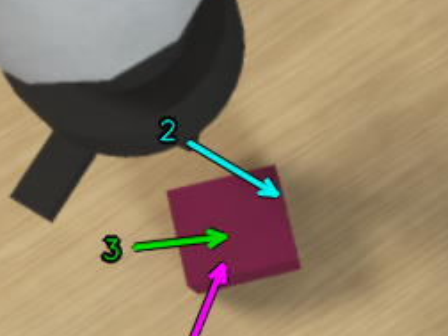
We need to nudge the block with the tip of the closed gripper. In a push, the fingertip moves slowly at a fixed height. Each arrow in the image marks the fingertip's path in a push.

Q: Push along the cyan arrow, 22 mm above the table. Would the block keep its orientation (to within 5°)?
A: No.
